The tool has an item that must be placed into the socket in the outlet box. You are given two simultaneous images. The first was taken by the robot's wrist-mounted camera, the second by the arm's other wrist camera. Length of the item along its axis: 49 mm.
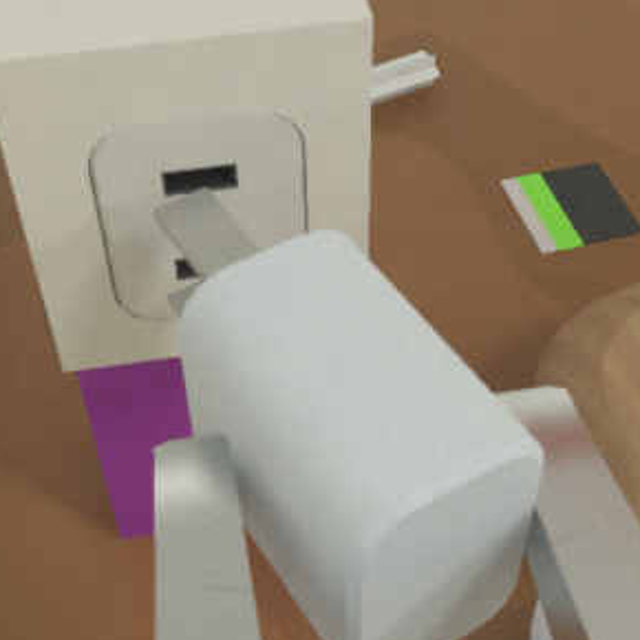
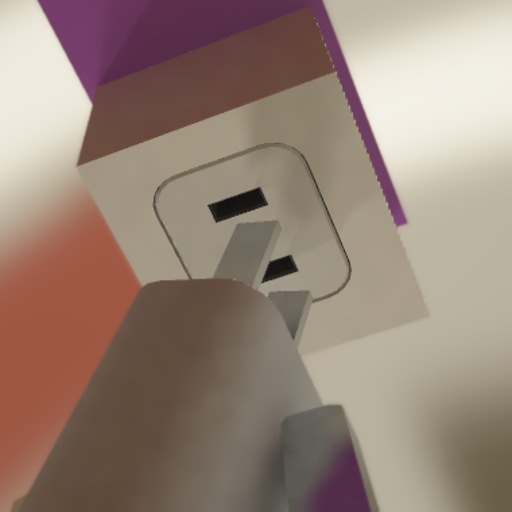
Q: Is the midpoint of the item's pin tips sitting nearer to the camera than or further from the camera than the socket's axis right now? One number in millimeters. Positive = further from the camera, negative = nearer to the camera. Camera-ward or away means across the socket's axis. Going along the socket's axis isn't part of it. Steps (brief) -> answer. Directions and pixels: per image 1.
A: Image 1: tip at (185, 245), socket at (205, 224)
Image 2: tip at (276, 259), socket at (253, 238)
Let g be the gap along the axis, d the offset away from image 1's camera, and s the offset to the right in image 1
s ≈ -2.6 mm
In image 1 it looks 1.9 mm out along the axis: 0.66 g + 0.75 d + 0.01 s = 1.9
In image 2 it looks 3.0 mm out along the axis: 0.61 g - 0.76 d + 0.23 s = 3.0
Solving: g = 4.3 mm, d = -1.3 mm
So: -1.3
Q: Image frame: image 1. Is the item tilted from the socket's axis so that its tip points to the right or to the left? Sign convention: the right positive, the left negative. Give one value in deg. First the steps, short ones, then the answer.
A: Tip at (185, 245)
30 mm back along its center line: (330, 430)
If it were straight, that would be at (216, 462)
The difference has a component of 118.5 px to the right
At about 10.66 px/mm, that's 118.5 / 10.66 = 11.1 mm
Its tail end leans asin(11.1 / 30) = 22° that way, so its tip points to the left
So: -22
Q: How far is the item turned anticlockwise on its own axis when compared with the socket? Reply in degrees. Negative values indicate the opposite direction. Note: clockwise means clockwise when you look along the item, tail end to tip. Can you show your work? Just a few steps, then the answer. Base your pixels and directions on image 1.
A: Across its tip, its midline runs from (159, 256) to (210, 235)
Matched to the socket, that would run from (159, 256) to (210, 235)
So it's rolled about 0°
So: 0
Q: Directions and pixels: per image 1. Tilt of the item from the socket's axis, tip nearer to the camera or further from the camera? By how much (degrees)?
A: Nearer, 1°
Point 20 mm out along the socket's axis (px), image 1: (226, 354)
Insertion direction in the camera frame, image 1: [-0.16, -0.75, 0.64]
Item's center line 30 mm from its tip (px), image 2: (203, 450)
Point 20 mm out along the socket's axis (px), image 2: (264, 340)
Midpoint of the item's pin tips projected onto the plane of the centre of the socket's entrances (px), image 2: (273, 239)
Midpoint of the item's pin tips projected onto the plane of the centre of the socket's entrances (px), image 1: (181, 219)
